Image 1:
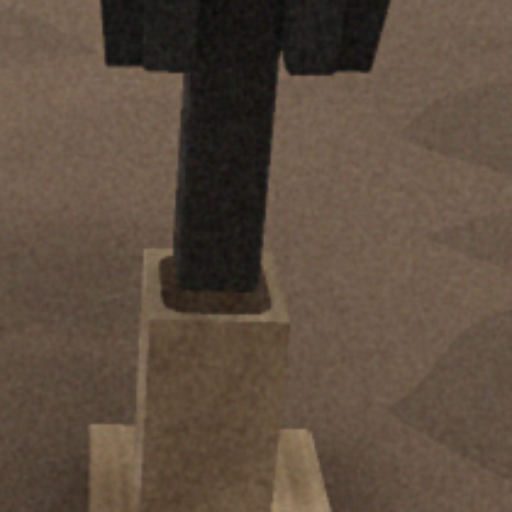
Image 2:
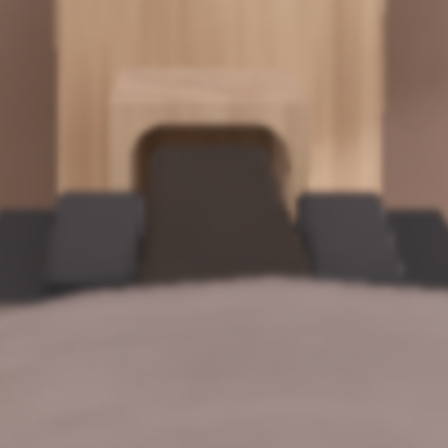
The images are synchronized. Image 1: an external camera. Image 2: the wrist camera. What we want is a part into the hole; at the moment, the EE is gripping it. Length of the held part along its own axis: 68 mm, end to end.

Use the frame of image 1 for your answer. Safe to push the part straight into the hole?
Yes. It's lined up and straight, so slide it straight in.
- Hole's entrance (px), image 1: [213, 283]
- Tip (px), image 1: [214, 269]
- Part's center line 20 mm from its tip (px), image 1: [225, 130]
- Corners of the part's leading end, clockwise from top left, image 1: [175, 247], [246, 249], [256, 292], [180, 290]
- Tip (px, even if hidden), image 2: [209, 223]
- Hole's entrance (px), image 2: [209, 221]
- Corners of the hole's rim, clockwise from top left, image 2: [129, 122], [290, 122], [288, 318], [130, 318]
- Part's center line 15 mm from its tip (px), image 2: [213, 253]
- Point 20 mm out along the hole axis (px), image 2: [213, 262]
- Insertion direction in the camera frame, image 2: [0.00, -0.21, 0.98]
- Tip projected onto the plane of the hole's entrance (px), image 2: [209, 219]
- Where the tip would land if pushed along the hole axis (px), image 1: [213, 283]
